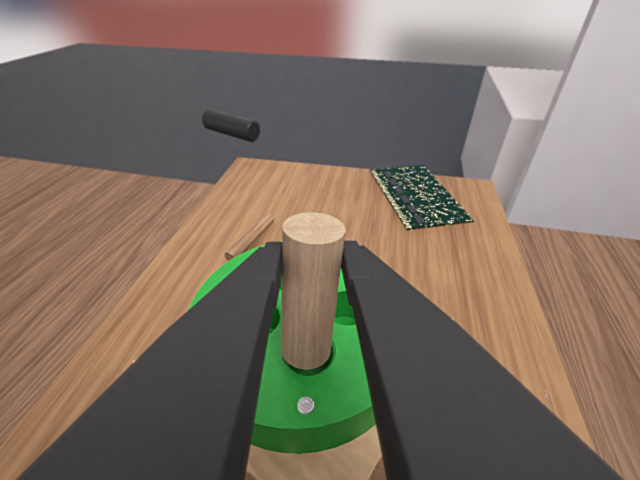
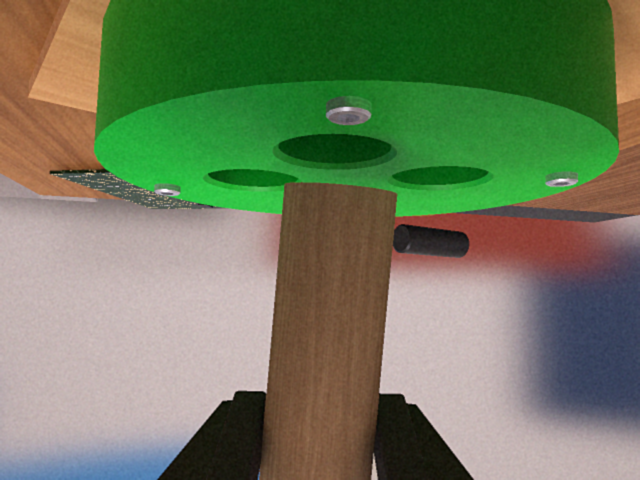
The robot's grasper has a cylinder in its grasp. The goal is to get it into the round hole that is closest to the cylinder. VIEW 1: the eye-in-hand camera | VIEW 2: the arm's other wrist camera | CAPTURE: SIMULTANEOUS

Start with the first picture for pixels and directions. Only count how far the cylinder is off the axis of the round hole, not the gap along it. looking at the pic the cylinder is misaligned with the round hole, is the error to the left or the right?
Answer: to the left
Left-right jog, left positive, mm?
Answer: -1 mm
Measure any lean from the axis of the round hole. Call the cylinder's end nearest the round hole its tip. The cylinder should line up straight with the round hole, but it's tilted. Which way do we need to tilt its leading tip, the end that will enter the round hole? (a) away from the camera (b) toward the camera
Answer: a
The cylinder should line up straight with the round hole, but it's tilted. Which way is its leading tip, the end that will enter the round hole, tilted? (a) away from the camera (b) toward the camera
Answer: b
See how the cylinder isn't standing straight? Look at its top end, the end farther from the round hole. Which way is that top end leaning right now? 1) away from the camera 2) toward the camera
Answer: 1
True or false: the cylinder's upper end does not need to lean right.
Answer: true
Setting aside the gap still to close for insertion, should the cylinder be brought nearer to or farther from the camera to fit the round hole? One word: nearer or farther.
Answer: farther
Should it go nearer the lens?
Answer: No
